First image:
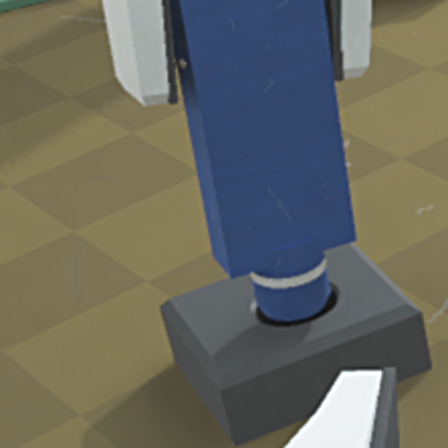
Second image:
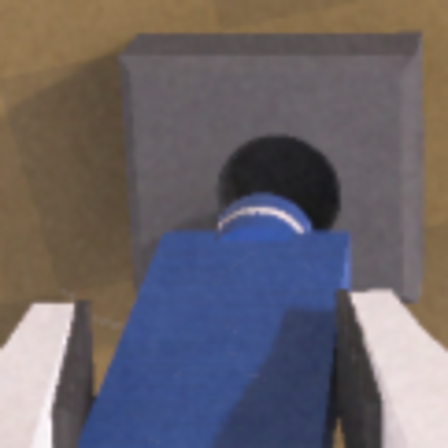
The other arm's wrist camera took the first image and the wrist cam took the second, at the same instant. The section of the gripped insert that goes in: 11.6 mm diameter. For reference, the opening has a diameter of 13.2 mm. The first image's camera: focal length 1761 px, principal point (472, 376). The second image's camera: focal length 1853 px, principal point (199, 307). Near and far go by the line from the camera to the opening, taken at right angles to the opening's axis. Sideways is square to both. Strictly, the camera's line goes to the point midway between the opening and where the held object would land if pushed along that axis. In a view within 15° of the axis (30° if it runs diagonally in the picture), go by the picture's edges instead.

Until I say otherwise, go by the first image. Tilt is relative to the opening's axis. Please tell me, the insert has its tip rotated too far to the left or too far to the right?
Too far to the left.
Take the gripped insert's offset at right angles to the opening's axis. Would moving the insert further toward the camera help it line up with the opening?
No
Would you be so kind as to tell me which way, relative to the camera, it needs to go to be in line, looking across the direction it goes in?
Away from the camera
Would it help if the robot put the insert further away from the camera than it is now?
Yes
